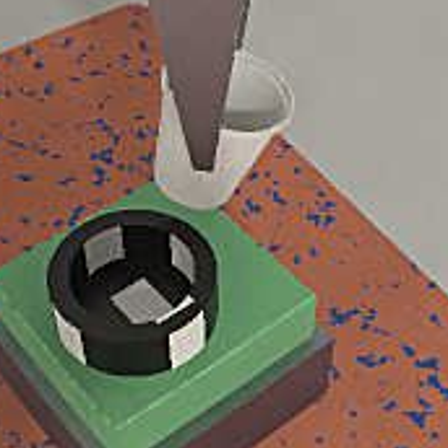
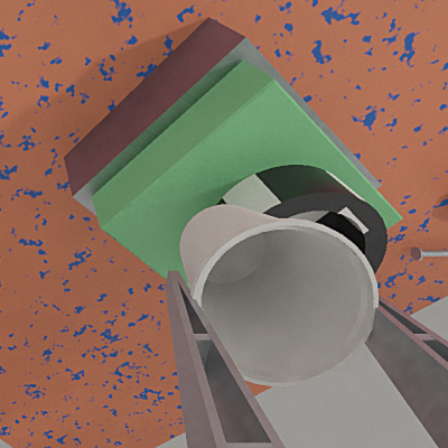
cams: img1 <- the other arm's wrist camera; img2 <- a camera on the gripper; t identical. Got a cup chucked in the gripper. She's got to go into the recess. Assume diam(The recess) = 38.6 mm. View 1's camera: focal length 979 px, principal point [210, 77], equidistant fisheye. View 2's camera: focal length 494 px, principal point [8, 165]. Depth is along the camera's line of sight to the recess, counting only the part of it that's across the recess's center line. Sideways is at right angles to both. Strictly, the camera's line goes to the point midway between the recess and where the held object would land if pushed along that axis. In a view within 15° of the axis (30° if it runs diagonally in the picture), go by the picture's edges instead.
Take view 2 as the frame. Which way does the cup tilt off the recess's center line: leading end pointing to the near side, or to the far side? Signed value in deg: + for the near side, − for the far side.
-16

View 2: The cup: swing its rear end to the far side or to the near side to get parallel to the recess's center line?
Far side

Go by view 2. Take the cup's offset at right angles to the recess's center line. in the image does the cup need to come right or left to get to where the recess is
right

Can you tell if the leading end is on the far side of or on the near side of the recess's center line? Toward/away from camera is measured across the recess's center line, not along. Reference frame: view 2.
Near side
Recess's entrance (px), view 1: [131, 272]
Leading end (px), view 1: [193, 179]
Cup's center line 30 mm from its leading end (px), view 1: [220, 110]
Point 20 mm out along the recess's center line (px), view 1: [126, 229]
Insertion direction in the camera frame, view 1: [0.02, 0.76, 0.65]
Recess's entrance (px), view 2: [304, 260]
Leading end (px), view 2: [223, 245]
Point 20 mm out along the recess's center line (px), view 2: [340, 302]
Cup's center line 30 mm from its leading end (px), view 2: [265, 288]
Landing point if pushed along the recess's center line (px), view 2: [211, 227]
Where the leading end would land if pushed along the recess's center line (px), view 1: [194, 199]
